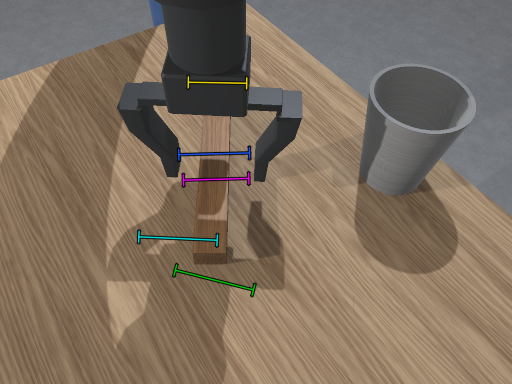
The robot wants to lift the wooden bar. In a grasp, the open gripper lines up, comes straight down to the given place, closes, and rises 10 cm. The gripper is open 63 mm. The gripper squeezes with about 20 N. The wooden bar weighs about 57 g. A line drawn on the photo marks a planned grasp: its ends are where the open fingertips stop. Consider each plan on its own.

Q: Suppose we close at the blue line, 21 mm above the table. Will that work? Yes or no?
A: No

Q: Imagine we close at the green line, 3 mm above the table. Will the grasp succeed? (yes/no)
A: no
